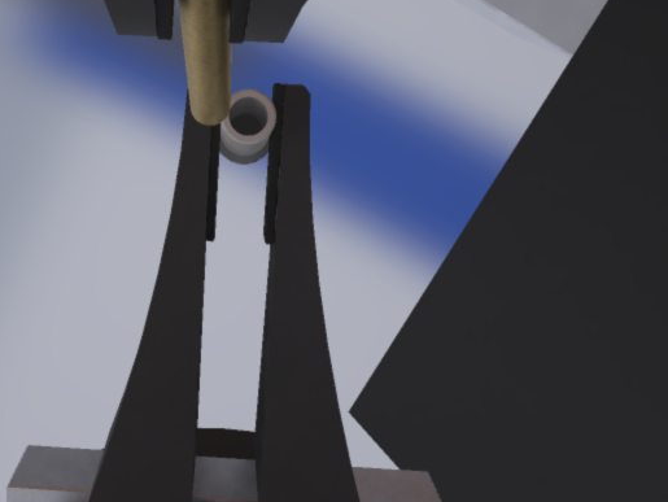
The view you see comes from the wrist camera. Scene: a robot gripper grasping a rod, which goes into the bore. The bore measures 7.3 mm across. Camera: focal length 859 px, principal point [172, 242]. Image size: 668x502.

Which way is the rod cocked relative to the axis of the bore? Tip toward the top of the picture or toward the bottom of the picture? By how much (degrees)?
Down, 11°
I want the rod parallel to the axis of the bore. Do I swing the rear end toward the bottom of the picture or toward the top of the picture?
Down
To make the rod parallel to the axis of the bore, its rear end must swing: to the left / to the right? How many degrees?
0°
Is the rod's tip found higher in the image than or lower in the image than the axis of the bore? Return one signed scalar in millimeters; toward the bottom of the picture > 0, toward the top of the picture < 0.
-0.2
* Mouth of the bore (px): [248, 116]
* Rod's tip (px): [210, 106]
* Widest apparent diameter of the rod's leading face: 40 px
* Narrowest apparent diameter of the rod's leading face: 38 px
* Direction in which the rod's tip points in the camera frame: [0.06, 0.19, 0.98]
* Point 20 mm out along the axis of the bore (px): [252, 99]
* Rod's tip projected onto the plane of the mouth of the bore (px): [211, 115]
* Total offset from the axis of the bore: 7.0 mm
